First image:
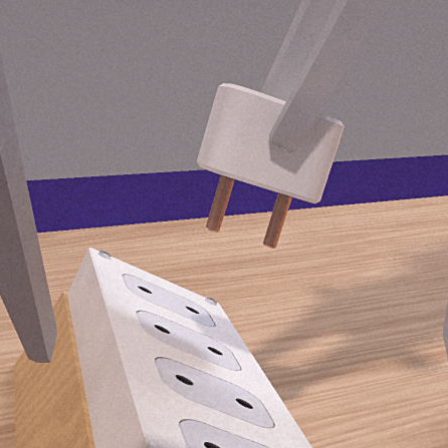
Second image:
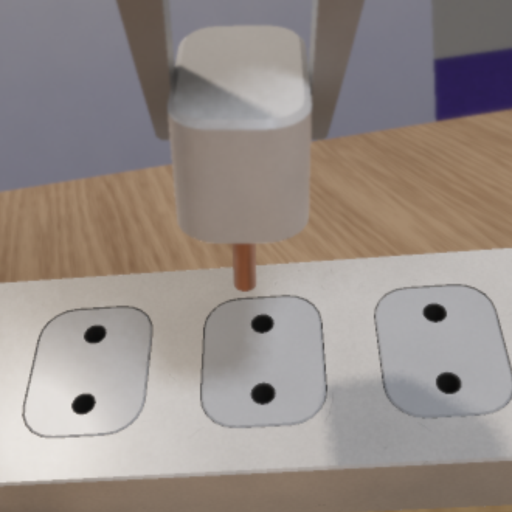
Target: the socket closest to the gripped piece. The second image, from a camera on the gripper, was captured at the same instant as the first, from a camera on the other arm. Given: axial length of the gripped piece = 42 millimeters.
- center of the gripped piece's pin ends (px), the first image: (240, 238)
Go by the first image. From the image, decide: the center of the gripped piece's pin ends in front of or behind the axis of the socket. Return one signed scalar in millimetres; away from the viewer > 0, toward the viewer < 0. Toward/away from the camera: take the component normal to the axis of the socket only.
+0.1
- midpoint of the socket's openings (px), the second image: (262, 357)
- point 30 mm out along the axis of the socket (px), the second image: (248, 273)
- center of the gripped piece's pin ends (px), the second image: (246, 253)
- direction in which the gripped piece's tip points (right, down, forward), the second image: [0.02, 0.83, 0.55]
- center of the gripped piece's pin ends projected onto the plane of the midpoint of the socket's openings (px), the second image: (263, 357)
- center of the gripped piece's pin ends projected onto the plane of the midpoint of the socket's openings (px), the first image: (188, 340)
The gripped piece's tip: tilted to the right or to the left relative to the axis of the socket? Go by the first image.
right
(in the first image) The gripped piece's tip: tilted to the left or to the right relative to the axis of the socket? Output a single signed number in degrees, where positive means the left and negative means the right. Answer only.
-10
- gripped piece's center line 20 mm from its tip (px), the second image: (243, 171)
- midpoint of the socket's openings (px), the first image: (189, 340)
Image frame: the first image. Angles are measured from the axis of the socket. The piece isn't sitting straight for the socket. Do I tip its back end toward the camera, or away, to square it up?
Toward
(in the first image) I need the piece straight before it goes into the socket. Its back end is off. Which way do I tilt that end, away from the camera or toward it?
Toward the camera.
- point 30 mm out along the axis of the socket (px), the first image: (231, 256)
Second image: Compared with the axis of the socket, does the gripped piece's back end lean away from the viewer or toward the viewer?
away
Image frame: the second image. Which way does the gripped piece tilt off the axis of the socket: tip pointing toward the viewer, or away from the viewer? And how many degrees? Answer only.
8° toward
